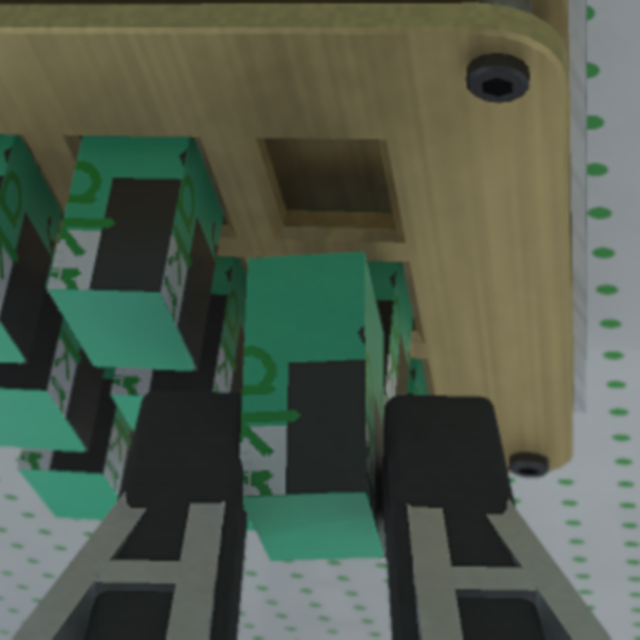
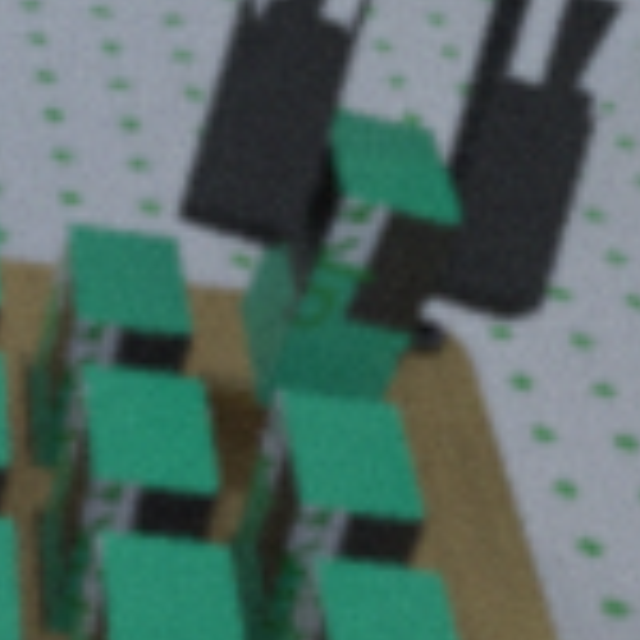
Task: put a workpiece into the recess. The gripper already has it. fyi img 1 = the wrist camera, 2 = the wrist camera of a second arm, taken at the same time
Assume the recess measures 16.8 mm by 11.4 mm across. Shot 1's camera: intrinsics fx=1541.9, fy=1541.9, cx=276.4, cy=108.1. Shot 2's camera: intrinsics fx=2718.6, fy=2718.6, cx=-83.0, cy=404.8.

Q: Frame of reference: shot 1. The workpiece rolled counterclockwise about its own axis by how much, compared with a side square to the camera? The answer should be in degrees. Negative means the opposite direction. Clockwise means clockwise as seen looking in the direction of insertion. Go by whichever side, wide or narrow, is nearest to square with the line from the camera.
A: 8
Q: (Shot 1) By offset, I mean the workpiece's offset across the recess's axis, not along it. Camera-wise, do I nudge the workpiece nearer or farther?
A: nearer
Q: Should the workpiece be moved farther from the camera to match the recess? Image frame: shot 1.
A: No
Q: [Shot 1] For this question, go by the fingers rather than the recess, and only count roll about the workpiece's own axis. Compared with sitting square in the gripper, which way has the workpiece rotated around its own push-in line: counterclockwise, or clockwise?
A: It has rotated counterclockwise, by 8 degrees.
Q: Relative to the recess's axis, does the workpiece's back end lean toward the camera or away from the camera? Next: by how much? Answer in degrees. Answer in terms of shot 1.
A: 1° toward
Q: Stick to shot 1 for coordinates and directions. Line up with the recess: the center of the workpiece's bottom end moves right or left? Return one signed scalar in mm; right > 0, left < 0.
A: -0.3
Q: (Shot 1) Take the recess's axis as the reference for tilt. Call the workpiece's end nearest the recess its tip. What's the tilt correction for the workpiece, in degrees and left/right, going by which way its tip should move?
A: 6° right
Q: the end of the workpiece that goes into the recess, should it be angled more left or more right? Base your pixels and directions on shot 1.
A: right
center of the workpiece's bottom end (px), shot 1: x=318, y=295
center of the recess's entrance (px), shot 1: x=327, y=192
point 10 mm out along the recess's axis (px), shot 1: x=315, y=285
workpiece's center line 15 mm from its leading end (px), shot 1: x=316, y=448
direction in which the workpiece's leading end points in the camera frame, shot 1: [0.02, -0.82, 0.57]
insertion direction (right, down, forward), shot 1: [0.12, -0.83, 0.55]
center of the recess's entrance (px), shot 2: x=275, y=437
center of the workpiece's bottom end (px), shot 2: x=302, y=367
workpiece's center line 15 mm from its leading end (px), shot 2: x=361, y=231
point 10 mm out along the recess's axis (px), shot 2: x=301, y=350
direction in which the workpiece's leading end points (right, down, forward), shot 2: [-0.26, 0.78, 0.56]
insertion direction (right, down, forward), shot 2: [-0.16, 0.80, 0.58]
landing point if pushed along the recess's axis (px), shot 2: x=276, y=452
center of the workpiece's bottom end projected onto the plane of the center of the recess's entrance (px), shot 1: x=329, y=205
